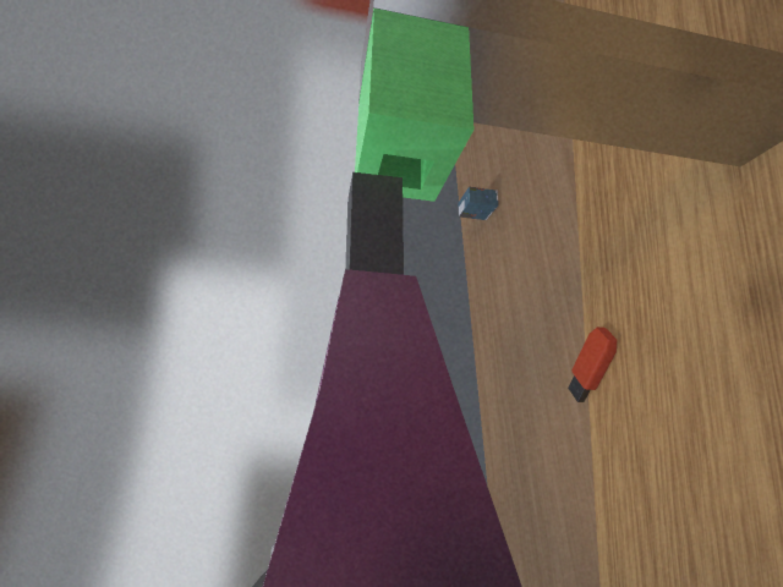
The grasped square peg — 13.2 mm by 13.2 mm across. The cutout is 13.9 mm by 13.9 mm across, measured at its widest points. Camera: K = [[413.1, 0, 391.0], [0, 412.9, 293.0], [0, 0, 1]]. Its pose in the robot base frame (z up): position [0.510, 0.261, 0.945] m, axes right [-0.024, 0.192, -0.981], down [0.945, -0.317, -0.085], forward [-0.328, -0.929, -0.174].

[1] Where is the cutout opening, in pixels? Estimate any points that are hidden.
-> [403, 172]
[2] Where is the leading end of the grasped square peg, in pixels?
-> [374, 188]
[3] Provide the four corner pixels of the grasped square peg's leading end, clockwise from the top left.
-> [352, 171], [402, 177], [392, 203], [347, 198]
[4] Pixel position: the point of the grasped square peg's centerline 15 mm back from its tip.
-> [373, 237]
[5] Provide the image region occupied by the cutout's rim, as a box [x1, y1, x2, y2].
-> [375, 153, 434, 189]
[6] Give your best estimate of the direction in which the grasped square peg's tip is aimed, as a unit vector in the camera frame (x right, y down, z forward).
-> [0.00, -0.95, 0.32]
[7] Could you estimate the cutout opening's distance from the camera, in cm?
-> 12.1 cm
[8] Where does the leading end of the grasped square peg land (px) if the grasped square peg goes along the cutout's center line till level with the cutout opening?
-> [374, 170]
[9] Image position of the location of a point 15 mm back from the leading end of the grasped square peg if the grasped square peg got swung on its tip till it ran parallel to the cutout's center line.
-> [371, 237]
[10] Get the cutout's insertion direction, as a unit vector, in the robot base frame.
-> [-1.00, 0.00, 0.00]
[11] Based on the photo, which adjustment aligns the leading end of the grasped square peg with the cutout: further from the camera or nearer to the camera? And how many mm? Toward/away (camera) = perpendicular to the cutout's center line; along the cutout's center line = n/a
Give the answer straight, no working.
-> Further, 0.7 mm
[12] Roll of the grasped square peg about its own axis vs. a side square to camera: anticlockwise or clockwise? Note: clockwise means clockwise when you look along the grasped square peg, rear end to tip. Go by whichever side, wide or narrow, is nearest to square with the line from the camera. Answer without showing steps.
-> Clockwise
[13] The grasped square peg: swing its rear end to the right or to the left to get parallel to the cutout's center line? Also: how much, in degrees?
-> Left, 1°
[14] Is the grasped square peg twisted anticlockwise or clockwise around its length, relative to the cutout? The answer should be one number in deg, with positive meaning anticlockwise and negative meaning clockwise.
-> 0
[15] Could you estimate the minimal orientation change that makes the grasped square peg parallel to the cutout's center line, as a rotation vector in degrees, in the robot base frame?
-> [0, -2, 0]
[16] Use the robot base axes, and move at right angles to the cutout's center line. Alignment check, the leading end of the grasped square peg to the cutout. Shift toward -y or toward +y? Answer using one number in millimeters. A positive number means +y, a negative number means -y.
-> 0.7
